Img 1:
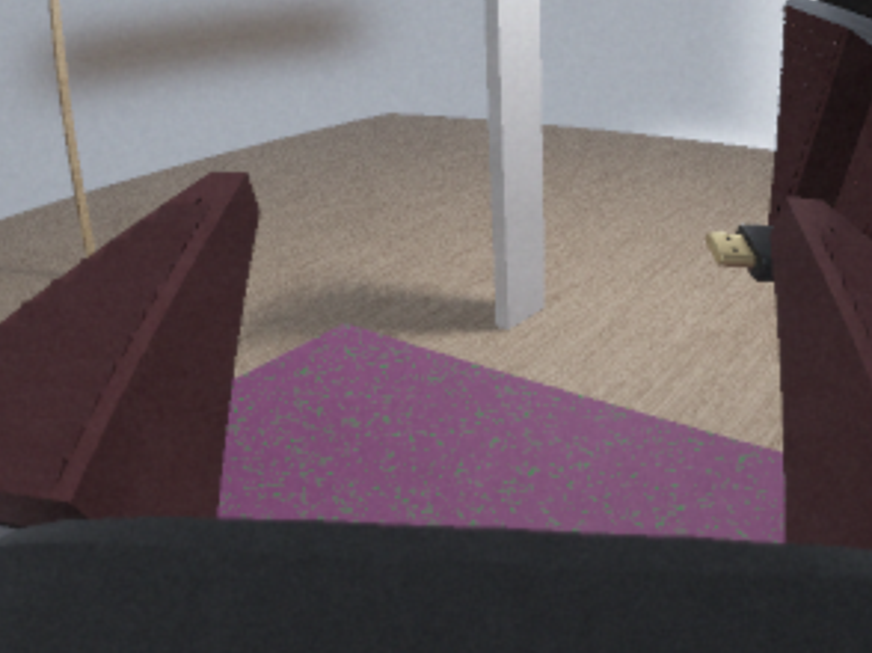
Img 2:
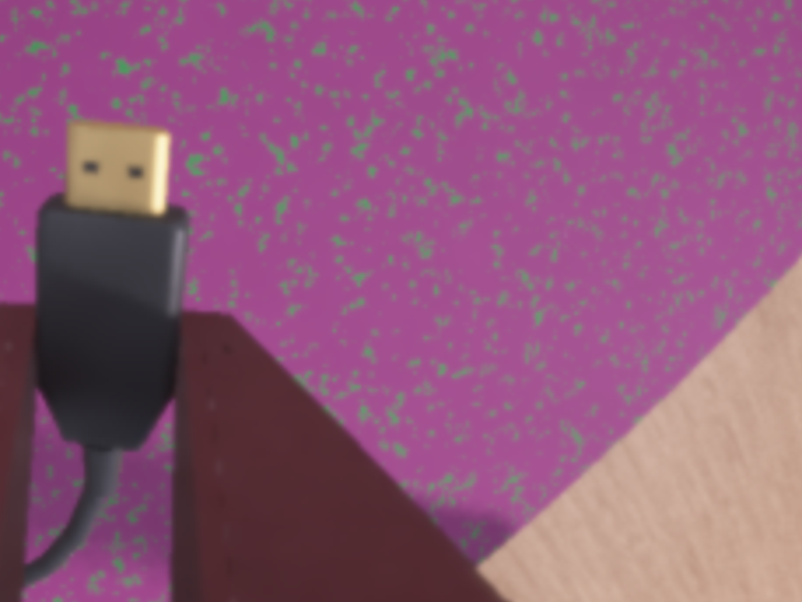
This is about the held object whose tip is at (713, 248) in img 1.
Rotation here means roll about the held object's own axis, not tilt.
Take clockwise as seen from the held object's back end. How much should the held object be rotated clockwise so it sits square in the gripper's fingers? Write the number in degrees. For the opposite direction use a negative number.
+10
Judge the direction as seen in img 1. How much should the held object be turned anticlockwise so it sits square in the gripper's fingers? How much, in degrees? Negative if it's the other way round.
+10
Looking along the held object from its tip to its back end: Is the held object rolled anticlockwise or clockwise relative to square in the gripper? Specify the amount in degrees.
10° clockwise
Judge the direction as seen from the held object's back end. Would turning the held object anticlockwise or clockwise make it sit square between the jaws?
clockwise
